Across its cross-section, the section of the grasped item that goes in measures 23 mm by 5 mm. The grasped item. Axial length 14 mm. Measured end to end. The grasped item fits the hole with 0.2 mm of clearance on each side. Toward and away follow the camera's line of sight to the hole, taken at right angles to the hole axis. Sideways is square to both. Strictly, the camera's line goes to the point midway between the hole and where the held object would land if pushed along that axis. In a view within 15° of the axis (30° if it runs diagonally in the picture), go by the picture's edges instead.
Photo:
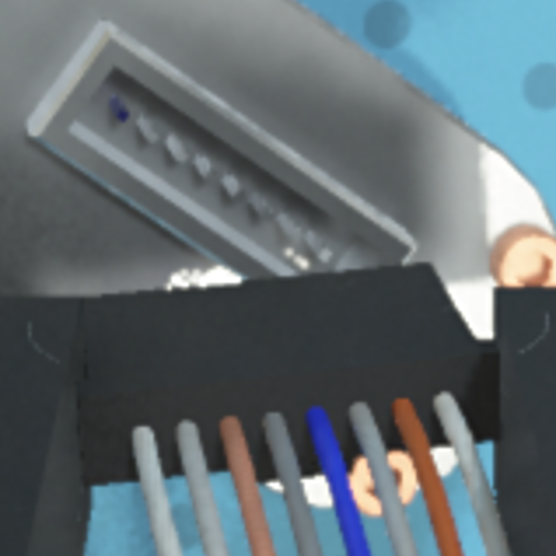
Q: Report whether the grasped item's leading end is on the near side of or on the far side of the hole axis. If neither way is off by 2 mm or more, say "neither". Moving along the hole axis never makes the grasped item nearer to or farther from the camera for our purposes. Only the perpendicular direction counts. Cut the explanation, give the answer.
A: Far side
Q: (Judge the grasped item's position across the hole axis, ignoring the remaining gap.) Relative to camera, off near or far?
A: Far
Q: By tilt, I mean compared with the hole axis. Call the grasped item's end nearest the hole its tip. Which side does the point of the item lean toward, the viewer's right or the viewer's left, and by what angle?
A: The viewer's right, 4.8°
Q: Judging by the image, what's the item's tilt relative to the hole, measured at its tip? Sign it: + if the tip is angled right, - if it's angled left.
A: 4.8°
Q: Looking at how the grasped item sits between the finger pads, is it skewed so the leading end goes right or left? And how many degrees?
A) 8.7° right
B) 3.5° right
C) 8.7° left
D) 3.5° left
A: C
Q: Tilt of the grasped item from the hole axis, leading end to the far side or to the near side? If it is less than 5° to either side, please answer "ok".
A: ok
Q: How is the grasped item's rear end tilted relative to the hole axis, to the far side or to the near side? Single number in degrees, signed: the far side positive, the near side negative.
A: 1.5
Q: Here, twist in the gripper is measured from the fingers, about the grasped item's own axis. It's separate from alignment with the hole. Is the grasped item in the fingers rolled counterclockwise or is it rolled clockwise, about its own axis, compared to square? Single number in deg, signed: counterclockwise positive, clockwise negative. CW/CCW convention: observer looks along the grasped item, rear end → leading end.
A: 0.9
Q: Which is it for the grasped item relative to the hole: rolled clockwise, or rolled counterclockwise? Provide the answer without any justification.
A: Counterclockwise
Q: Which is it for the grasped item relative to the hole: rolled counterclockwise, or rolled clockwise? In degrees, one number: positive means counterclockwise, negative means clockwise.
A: 40.4
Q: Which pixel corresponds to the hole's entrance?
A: (229, 193)
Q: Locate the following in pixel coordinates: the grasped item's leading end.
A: (257, 313)
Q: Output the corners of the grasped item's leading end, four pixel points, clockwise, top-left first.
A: (77, 294), (429, 259), (431, 331), (82, 368)
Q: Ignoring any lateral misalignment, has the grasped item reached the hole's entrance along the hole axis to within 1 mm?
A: No
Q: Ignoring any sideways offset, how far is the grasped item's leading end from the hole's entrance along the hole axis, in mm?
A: 5.2 mm
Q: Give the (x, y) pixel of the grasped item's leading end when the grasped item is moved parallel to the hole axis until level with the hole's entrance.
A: (241, 285)
